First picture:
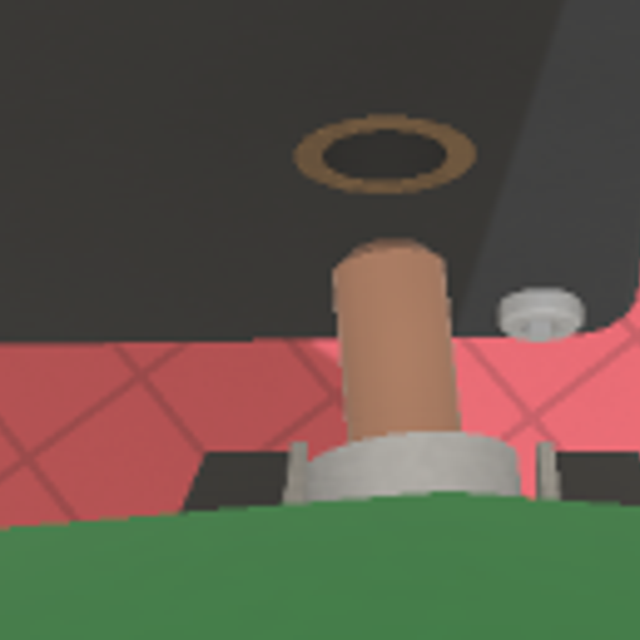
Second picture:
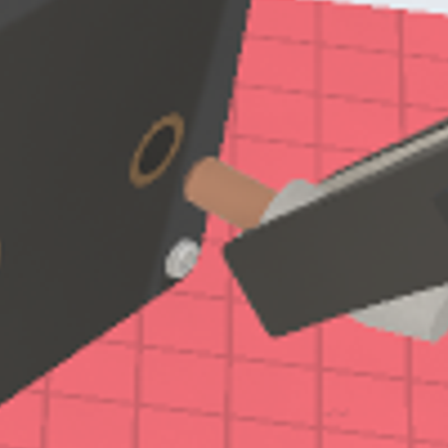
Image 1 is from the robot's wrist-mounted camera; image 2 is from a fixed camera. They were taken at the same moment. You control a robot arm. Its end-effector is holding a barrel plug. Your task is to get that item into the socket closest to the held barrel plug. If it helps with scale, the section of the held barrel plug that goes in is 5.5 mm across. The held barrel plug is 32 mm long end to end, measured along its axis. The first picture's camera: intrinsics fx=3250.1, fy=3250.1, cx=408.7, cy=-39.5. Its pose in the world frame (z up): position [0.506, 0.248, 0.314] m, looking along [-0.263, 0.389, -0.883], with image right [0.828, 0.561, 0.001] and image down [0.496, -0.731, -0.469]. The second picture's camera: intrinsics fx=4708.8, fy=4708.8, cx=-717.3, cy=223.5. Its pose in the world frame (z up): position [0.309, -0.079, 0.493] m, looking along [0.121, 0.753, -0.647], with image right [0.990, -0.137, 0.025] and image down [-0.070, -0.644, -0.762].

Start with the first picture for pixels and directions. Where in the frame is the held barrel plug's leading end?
(386, 255)

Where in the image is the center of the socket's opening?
(385, 155)

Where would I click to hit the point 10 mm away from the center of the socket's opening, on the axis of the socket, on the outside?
(388, 343)

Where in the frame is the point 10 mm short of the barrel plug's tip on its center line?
(406, 448)

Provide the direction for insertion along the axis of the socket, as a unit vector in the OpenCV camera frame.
[-0.02, -0.88, 0.47]

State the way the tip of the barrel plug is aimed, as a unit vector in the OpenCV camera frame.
[-0.10, -0.88, 0.46]

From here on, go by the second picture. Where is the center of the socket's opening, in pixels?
(156, 150)

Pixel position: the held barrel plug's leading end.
(194, 175)

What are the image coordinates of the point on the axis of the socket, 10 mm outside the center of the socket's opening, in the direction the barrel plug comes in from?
(228, 194)

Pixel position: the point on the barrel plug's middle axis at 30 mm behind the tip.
(428, 303)

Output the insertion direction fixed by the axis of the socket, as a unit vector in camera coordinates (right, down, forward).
[-0.68, -0.49, 0.55]

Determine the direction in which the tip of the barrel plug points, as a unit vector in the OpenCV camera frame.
[-0.74, -0.46, 0.49]

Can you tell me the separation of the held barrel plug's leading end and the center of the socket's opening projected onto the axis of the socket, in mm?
5.3 mm

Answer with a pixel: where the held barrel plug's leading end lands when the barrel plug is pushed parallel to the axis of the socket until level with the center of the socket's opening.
(156, 152)

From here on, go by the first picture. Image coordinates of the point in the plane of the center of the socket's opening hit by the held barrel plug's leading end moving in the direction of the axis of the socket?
(385, 157)

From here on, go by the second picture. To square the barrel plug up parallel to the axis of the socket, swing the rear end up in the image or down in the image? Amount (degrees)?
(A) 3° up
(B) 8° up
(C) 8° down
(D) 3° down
D

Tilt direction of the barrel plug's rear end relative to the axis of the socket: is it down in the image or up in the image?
up

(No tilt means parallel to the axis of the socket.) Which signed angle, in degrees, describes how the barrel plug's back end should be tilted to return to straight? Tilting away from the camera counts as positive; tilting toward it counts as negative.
-4°

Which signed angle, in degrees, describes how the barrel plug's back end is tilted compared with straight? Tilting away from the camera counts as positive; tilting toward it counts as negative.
+4°

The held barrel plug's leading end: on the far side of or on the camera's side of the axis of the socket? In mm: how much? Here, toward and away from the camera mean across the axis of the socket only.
far side, 0.2 mm

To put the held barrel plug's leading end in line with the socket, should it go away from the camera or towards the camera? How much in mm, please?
towards, 0.2 mm

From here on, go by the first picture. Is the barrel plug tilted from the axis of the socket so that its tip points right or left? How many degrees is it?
left, 4°
